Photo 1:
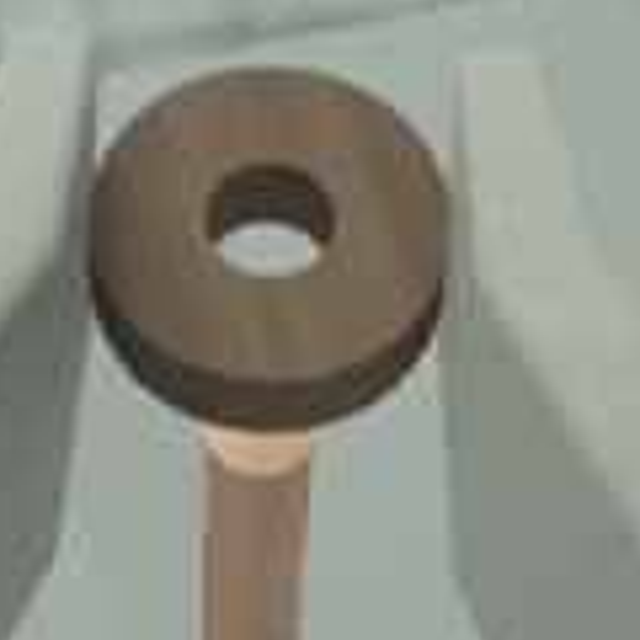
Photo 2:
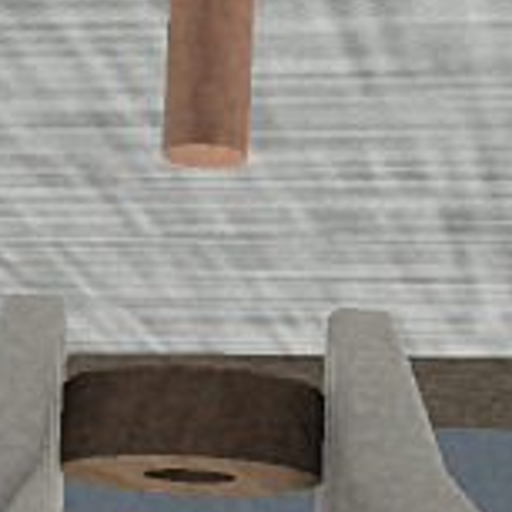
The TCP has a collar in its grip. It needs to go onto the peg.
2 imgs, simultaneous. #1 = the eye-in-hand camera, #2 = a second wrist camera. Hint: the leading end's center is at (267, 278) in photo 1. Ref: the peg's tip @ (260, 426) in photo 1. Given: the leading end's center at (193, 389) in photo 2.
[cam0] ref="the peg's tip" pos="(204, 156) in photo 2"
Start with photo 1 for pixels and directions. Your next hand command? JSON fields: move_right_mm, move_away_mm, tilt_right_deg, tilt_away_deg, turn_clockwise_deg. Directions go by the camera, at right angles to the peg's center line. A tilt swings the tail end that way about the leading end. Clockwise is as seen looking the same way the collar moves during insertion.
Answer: {"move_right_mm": 0.0, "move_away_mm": 0.0, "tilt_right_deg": 0, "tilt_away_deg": 0, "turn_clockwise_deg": 0}

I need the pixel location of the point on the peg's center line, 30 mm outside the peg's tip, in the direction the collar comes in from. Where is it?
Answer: (273, 148)

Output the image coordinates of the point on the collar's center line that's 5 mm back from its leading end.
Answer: (269, 230)

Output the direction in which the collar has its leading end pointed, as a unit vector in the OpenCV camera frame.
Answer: [-0.01, 0.53, 0.85]

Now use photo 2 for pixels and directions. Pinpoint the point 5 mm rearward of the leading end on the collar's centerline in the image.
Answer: (190, 459)

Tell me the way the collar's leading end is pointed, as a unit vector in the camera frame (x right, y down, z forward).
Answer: [0.05, -0.98, 0.18]

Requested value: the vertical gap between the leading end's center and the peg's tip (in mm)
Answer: 17 mm

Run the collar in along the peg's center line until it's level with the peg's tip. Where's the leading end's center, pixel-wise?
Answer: (204, 156)

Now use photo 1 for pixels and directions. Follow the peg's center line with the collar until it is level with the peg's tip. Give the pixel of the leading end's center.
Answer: (260, 425)
